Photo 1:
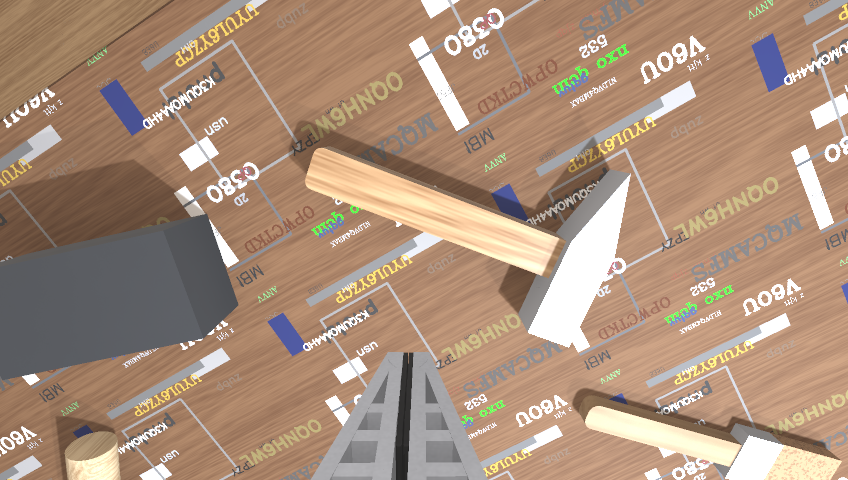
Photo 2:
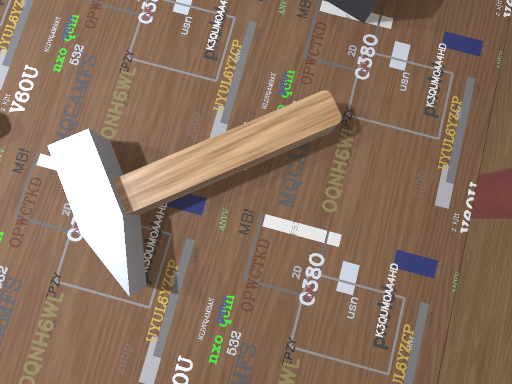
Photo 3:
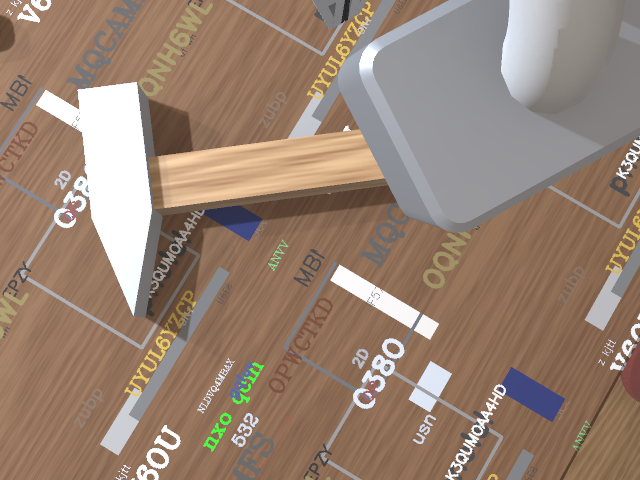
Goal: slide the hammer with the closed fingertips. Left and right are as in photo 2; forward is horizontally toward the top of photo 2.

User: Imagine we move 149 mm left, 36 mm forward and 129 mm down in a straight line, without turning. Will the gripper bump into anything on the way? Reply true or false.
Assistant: false
